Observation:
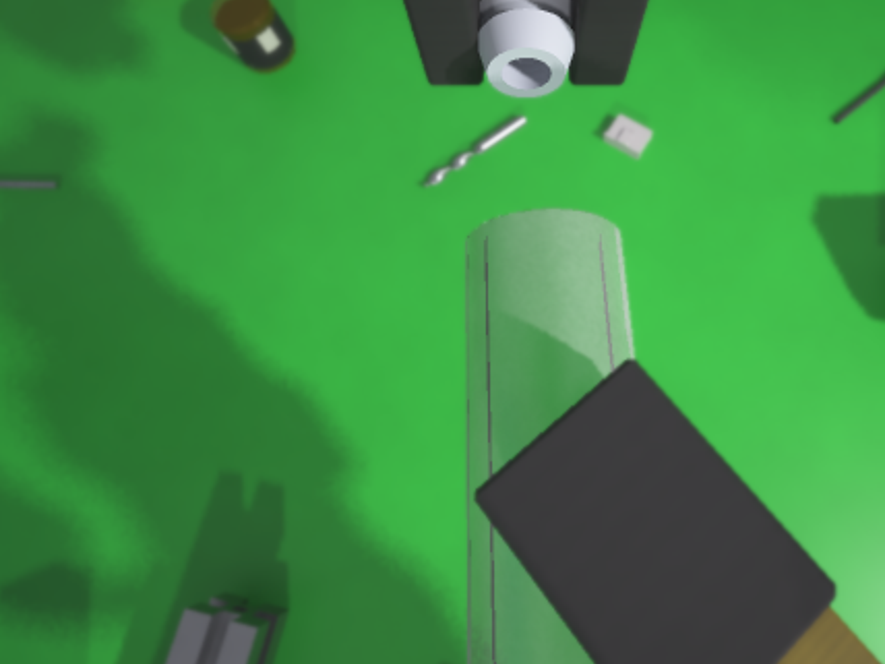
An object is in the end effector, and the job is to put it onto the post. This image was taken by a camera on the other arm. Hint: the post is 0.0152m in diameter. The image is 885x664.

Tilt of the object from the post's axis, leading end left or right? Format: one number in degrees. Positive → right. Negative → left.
-2.3
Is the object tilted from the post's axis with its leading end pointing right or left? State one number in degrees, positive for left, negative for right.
2.3
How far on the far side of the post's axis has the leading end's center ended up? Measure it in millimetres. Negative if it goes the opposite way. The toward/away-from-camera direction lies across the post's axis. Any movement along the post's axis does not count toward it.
0.1
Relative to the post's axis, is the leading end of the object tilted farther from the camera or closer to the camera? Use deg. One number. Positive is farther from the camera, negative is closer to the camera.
1.3
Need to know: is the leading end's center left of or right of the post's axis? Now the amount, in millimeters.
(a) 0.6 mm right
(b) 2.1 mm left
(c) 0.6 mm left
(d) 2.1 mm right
d
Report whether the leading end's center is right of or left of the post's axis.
Right
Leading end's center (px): (542, 241)
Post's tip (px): (526, 74)
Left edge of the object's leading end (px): (465, 245)
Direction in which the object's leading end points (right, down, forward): [-0.05, -0.92, 0.39]
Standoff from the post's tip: 27.2 mm
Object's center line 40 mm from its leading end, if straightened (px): (547, 577)
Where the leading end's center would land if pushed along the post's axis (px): (540, 74)
